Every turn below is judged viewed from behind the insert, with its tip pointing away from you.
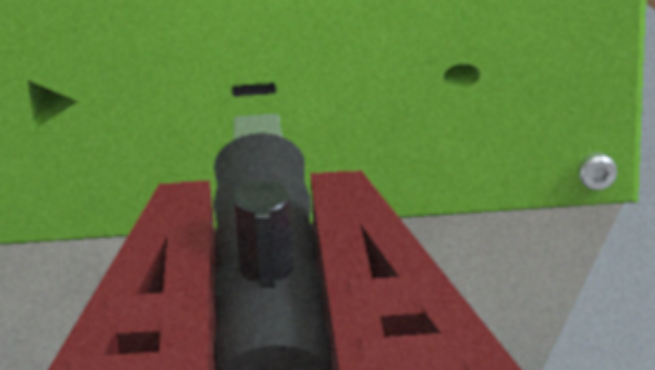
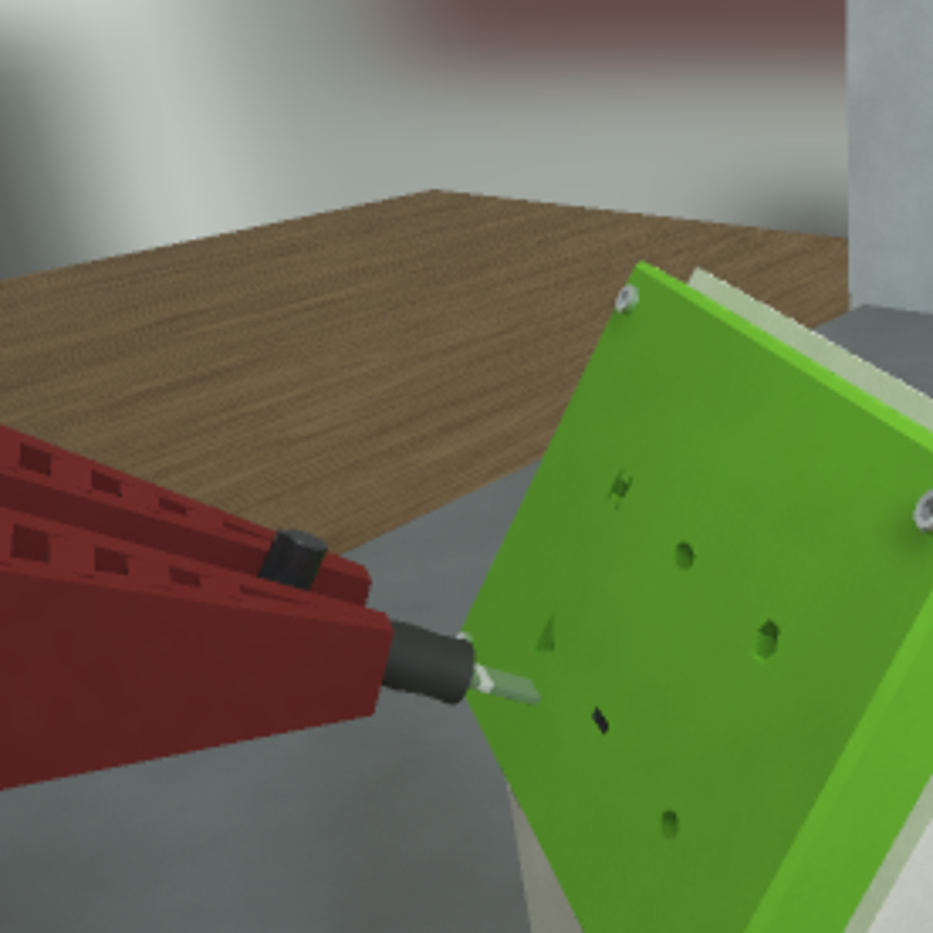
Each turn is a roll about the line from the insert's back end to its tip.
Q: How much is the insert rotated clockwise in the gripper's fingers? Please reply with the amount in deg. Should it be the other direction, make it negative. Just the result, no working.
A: 0
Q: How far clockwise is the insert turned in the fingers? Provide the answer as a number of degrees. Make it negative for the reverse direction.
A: 0
